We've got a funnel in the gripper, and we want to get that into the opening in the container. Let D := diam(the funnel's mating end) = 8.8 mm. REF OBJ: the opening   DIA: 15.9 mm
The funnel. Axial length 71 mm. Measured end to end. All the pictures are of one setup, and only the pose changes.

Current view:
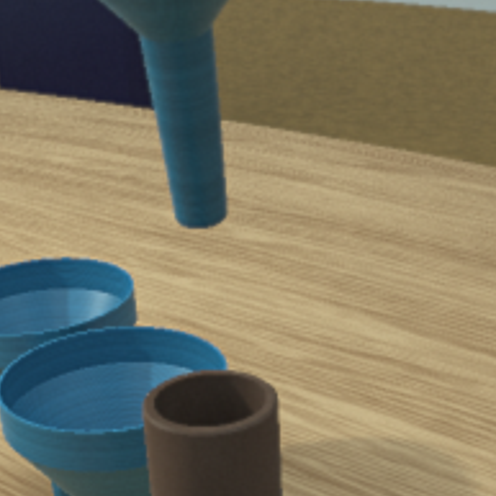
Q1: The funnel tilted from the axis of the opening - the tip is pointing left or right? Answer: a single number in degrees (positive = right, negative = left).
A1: 2
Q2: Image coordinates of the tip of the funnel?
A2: (201, 213)
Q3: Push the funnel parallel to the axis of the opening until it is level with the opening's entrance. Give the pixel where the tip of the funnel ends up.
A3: (215, 394)
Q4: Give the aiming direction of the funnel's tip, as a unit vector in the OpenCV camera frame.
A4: [0.17, 0.72, 0.67]
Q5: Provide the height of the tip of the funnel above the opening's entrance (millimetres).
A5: 26.9 mm

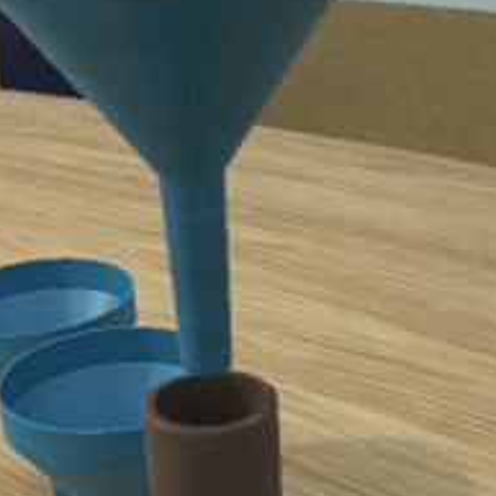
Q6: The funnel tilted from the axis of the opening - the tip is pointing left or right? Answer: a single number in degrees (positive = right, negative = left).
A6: 0
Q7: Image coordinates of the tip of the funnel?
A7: (207, 364)
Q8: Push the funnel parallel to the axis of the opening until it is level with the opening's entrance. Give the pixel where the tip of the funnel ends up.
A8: (209, 399)
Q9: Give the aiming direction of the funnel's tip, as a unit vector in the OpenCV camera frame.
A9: [0.11, 0.89, 0.44]
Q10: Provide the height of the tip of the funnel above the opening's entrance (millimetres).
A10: 5.5 mm

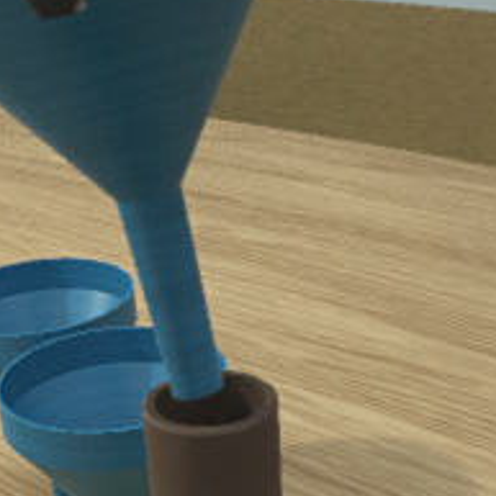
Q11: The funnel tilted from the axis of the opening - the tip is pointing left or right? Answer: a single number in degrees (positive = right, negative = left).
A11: 9
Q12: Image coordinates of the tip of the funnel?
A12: (198, 389)
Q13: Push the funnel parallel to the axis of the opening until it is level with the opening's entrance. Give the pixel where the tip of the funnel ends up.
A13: (200, 413)
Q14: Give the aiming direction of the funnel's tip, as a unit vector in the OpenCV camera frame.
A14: [0.26, 0.92, 0.29]
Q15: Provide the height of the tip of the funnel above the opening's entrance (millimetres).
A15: 3.7 mm

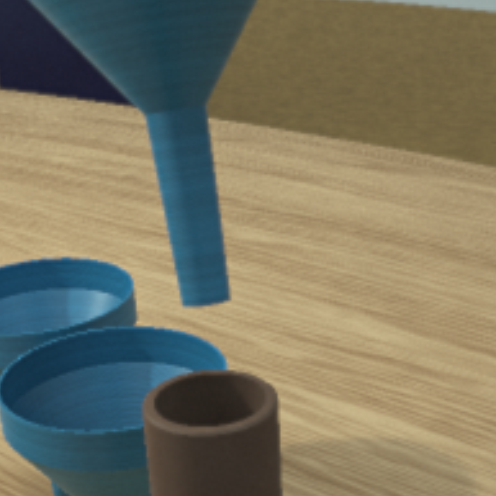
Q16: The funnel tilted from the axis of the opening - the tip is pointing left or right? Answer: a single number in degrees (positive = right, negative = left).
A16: 4
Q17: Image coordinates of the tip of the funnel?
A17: (206, 302)
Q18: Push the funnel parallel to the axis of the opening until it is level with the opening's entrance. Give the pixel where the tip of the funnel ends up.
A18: (211, 369)
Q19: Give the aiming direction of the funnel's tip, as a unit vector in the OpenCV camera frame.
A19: [0.17, 0.97, 0.19]
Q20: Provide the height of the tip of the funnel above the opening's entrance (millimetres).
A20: 10.7 mm

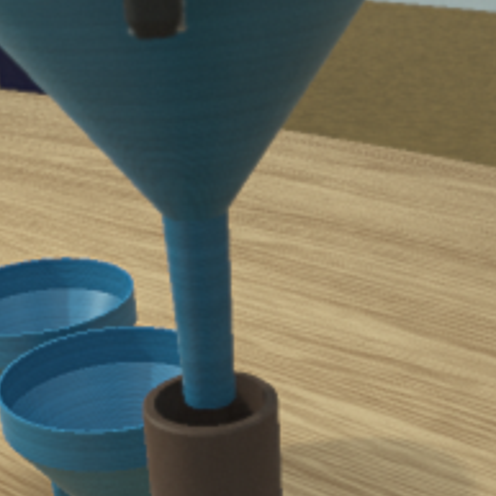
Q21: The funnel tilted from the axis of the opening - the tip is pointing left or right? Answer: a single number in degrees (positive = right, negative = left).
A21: 0
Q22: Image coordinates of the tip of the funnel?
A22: (210, 396)
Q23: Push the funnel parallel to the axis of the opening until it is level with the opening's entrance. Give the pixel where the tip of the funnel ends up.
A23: (210, 397)
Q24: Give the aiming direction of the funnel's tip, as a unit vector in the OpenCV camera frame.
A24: [0.12, 0.88, 0.45]
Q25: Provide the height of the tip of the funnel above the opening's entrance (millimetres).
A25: 0.2 mm

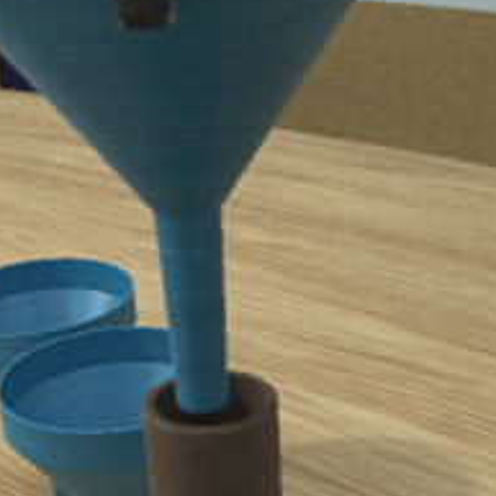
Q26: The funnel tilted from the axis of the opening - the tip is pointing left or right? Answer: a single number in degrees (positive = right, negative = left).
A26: 0
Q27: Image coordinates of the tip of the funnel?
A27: (203, 400)
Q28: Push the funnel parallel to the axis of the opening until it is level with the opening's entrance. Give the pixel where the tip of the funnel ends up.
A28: (204, 410)
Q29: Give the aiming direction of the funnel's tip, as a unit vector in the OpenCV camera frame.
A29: [0.11, 0.89, 0.44]
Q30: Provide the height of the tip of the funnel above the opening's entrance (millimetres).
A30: 1.6 mm

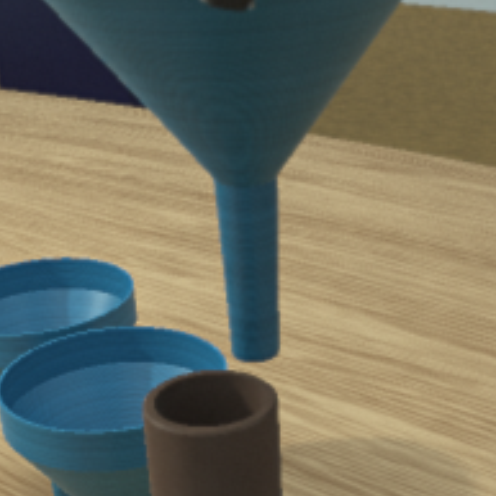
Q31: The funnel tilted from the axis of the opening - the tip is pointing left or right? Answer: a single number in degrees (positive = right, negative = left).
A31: 0
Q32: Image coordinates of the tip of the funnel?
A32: (255, 350)
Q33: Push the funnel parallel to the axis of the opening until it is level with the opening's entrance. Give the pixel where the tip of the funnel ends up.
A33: (256, 364)
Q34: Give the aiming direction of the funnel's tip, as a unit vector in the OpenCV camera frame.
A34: [0.12, 0.85, 0.52]
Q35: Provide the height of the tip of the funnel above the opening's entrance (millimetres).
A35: 2.2 mm

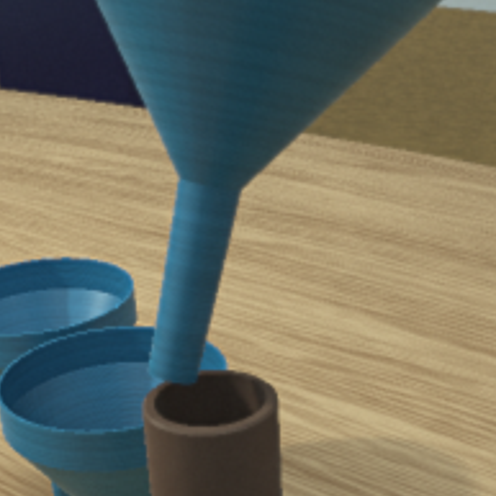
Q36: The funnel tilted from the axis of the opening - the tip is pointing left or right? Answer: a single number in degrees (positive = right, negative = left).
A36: -16
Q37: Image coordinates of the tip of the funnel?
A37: (172, 375)
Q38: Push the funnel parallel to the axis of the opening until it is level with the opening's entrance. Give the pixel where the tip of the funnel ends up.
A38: (173, 391)
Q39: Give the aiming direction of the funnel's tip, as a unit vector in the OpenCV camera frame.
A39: [-0.17, 0.95, 0.26]
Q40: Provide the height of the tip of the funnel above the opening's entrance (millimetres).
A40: 2.4 mm
